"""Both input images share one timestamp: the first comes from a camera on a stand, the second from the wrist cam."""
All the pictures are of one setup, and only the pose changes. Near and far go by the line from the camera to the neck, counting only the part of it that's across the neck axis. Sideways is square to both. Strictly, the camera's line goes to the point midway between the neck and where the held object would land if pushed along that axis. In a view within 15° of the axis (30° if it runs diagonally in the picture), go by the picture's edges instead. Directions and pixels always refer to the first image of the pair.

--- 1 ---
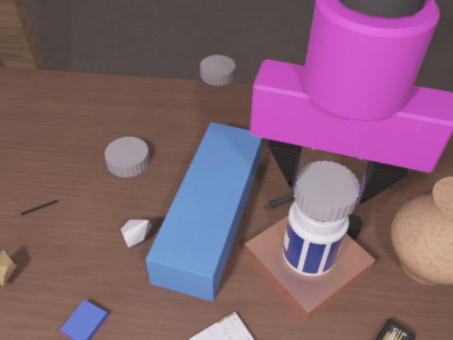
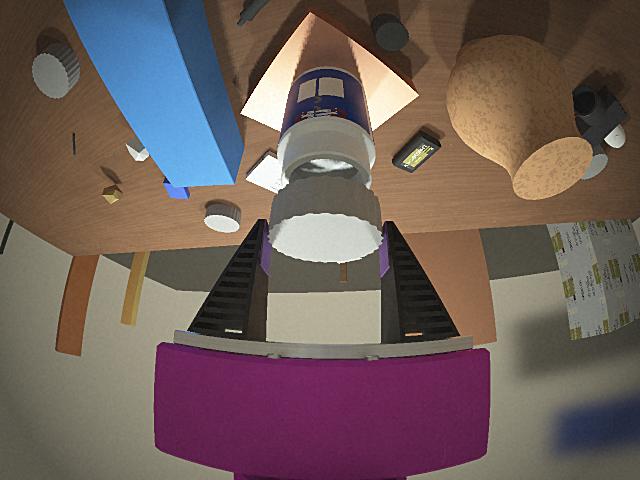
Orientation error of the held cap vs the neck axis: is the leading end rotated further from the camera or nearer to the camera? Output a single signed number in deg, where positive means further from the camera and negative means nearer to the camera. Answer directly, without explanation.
0

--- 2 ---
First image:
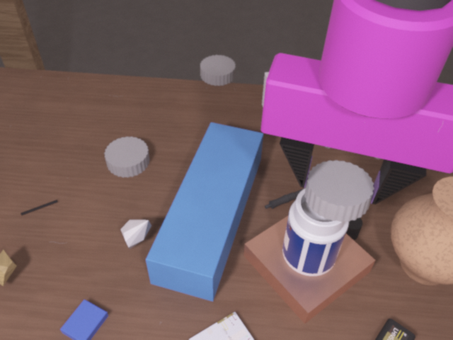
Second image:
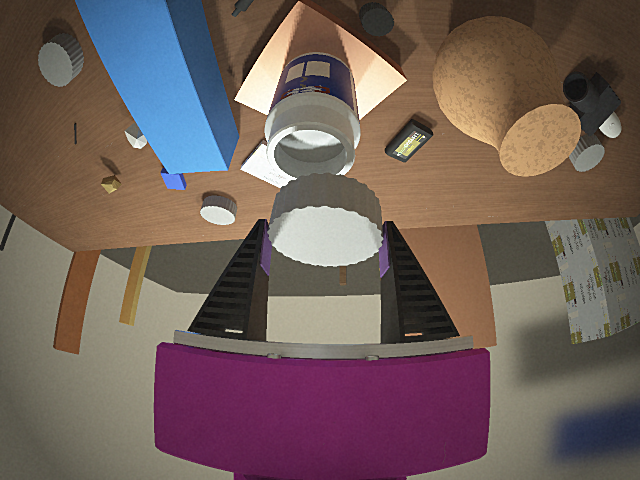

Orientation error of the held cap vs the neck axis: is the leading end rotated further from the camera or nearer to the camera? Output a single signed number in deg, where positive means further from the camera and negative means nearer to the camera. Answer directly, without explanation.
-4
